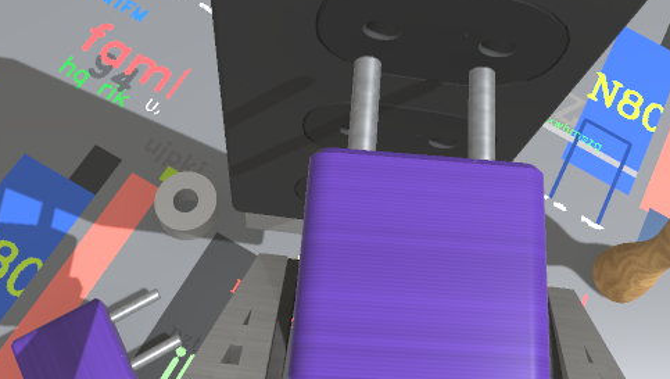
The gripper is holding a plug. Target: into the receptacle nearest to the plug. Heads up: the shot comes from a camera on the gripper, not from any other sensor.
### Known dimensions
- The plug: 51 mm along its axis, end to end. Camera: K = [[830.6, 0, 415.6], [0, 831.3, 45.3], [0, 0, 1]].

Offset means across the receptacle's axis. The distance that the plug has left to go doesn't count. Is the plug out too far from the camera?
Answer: Yes
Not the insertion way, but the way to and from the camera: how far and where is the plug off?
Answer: 5.4 mm too far from the camera
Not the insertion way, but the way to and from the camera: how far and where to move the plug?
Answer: 5.4 mm closer to the camera
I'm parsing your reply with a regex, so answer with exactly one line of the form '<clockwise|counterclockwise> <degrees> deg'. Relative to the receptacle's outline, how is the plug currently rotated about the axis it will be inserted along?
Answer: counterclockwise 2 deg
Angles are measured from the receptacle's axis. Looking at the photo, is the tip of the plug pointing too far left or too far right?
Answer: It's pointing too far left.
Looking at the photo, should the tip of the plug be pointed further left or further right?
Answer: It should be pointed further right.
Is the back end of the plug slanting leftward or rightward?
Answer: It slants rightward.
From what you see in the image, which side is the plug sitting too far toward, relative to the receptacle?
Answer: The left
